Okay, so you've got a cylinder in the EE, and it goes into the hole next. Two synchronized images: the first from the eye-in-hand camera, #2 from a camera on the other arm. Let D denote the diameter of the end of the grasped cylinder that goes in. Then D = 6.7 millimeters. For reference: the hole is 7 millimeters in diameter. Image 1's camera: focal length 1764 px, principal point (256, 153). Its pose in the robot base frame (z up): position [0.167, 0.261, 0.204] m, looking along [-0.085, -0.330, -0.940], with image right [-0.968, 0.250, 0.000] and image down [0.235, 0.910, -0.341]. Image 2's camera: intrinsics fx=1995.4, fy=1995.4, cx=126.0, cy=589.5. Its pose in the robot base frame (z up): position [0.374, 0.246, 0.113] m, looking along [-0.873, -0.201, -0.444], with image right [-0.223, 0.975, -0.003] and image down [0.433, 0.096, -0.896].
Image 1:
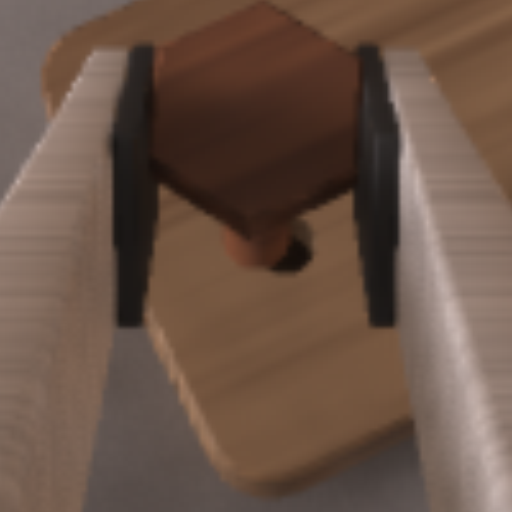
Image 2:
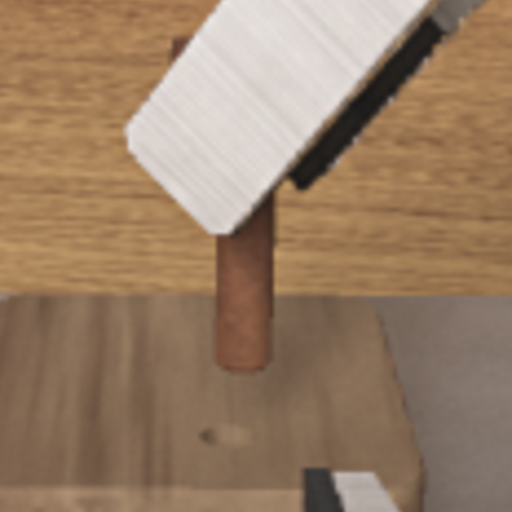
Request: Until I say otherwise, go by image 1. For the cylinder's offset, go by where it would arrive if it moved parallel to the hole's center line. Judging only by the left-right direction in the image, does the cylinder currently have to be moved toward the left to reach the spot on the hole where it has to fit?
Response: No

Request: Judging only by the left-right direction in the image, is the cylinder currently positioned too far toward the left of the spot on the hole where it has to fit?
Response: Yes

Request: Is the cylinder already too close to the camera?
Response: Yes
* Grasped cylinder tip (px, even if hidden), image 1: (256, 240)
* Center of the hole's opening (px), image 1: (284, 243)
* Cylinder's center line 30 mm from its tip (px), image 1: (256, 137)
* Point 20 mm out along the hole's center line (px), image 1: (287, 183)
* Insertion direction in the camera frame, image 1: [0.00, 0.34, 0.94]
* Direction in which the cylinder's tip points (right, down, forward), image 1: [0.00, 0.34, 0.94]
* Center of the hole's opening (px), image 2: (229, 436)
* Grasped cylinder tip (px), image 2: (242, 365)
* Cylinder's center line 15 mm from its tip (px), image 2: (245, 242)
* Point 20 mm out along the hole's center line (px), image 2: (232, 278)
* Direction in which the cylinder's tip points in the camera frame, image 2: [0.00, 0.90, 0.44]
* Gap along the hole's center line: 10.6 mm
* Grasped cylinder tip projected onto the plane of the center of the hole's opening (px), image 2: (240, 449)
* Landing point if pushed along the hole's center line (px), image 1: (256, 269)

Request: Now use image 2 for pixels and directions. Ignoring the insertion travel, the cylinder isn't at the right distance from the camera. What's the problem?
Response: It's too close to the camera.
